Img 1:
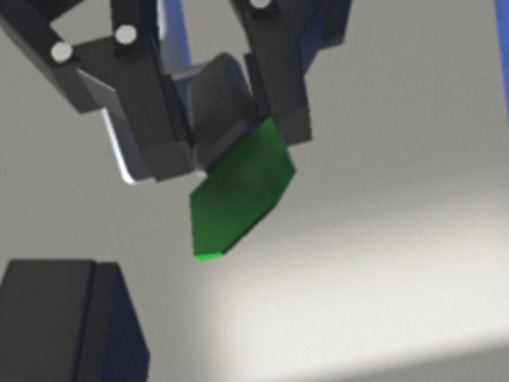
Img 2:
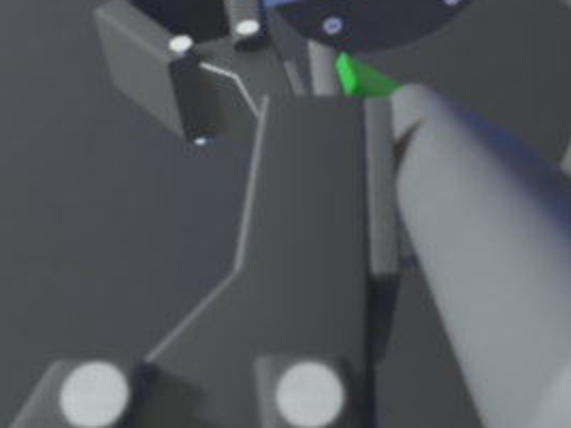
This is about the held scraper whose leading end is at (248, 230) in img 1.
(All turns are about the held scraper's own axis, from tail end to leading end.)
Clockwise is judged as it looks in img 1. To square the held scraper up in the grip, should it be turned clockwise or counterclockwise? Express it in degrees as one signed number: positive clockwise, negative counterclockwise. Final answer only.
30

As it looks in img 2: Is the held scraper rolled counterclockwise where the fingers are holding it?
No

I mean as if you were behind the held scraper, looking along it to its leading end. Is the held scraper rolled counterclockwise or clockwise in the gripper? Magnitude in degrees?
Clockwise, 30 degrees
